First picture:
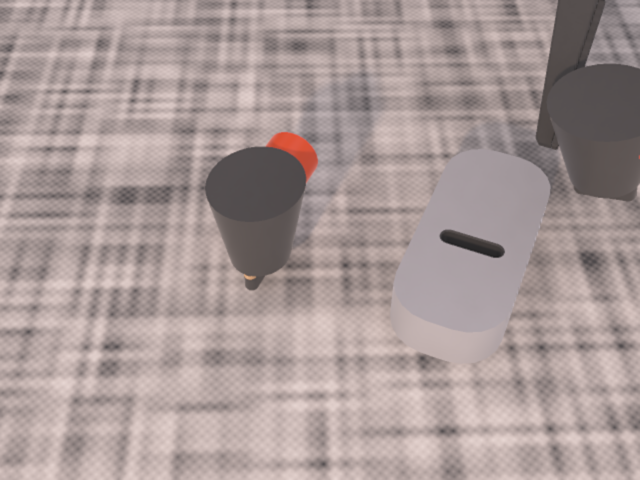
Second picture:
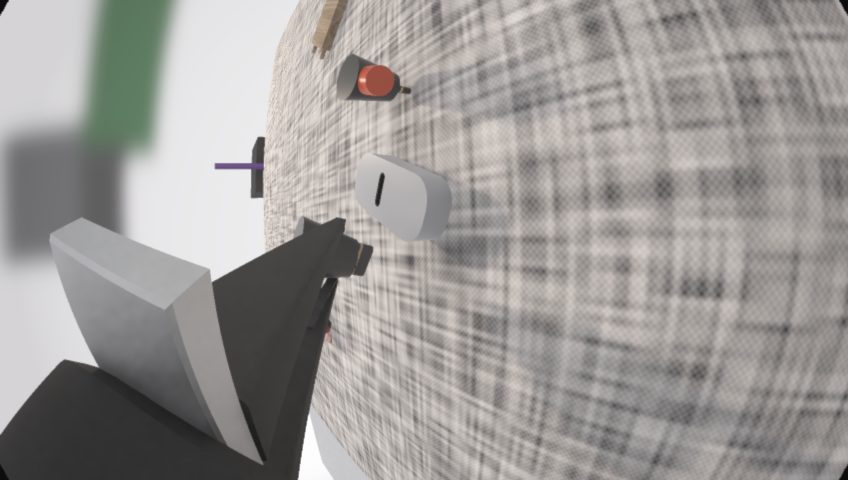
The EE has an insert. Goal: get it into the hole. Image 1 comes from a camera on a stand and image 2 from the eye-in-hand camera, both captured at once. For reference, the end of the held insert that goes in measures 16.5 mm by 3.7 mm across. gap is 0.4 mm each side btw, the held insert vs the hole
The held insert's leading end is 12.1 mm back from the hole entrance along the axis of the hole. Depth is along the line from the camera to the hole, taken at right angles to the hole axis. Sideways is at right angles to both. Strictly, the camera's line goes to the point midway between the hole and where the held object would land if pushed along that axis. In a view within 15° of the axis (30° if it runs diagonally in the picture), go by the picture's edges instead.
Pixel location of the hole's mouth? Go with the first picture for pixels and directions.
(471, 243)
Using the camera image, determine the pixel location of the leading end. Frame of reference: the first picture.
(604, 192)
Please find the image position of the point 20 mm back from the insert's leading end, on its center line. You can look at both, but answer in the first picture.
(605, 143)
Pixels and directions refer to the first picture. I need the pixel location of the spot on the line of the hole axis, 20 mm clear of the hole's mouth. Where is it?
(483, 191)
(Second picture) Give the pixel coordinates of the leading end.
(367, 261)
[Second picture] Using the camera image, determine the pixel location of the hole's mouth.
(379, 189)
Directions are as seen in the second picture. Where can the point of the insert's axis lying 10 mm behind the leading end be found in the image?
(348, 257)
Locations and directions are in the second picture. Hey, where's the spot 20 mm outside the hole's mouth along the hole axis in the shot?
(344, 188)
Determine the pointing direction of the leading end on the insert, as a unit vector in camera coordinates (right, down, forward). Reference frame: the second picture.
[0.81, 0.21, 0.54]
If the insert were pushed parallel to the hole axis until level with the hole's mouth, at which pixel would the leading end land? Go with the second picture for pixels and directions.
(389, 259)
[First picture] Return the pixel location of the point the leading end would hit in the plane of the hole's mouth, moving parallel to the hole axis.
(593, 223)
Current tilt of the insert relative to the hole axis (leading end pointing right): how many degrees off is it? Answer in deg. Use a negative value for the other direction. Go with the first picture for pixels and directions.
12
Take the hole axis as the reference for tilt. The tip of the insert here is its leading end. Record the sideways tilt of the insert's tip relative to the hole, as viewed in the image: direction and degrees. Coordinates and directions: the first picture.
Right, 12°
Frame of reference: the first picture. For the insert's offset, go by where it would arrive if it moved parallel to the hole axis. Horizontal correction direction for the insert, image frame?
left
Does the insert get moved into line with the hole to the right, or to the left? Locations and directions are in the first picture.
left
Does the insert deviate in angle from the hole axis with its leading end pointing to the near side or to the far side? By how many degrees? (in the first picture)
far side, 11°
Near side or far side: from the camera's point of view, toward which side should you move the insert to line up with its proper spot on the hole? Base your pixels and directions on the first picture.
Near side
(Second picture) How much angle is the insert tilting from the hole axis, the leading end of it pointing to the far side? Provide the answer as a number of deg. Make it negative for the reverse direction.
-5
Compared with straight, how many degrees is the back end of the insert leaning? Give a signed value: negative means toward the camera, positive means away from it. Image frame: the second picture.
+5°
